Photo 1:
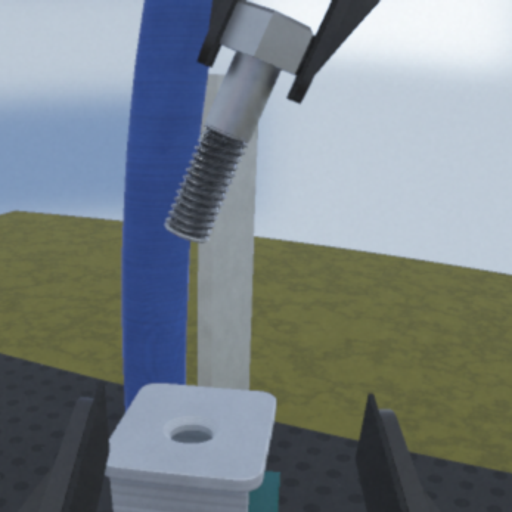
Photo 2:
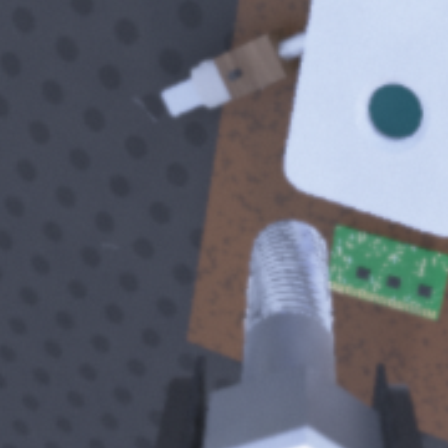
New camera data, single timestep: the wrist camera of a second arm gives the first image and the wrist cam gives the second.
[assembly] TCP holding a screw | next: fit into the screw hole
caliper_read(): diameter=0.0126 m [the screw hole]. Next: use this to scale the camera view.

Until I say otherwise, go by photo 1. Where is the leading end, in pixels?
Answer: [185, 233]
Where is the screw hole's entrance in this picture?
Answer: [191, 429]
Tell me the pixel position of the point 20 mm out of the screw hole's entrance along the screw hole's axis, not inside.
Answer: [190, 365]
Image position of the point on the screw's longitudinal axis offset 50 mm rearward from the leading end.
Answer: [266, 43]
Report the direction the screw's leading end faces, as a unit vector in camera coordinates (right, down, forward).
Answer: [-0.40, 0.85, 0.35]
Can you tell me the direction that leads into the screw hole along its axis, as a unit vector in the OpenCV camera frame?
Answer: [-0.05, 0.93, 0.38]
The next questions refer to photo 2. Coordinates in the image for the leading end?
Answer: [289, 252]
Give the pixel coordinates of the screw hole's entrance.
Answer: [391, 115]
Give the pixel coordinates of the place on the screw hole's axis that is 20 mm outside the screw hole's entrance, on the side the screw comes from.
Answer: [365, 142]
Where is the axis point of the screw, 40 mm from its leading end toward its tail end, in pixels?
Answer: [288, 410]
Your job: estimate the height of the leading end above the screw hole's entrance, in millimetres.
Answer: 58 mm
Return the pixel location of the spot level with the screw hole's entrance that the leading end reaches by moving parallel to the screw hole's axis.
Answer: [385, 145]
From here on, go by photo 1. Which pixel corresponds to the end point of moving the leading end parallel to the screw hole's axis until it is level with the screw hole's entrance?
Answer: [187, 440]
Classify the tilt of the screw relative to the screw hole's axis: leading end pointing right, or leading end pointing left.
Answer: Left
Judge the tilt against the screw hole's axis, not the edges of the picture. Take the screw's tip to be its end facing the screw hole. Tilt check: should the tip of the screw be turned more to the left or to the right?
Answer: right
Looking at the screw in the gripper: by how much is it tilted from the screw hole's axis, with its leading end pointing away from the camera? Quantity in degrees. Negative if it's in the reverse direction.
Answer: 3
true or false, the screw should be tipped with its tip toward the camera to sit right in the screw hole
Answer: true
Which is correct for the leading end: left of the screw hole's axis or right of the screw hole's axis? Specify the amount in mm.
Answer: Left, 1 mm
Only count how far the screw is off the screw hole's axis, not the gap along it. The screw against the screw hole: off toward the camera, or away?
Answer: toward the camera
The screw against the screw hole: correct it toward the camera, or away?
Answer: away
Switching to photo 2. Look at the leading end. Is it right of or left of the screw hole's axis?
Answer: Left
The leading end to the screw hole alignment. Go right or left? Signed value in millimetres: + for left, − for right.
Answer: -1
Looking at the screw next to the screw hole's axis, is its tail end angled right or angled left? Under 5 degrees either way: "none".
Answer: Right
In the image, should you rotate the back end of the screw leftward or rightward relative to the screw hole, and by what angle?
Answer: Leftward, 21°
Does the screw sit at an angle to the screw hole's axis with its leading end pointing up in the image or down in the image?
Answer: Up
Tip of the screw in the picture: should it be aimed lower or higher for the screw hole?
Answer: lower
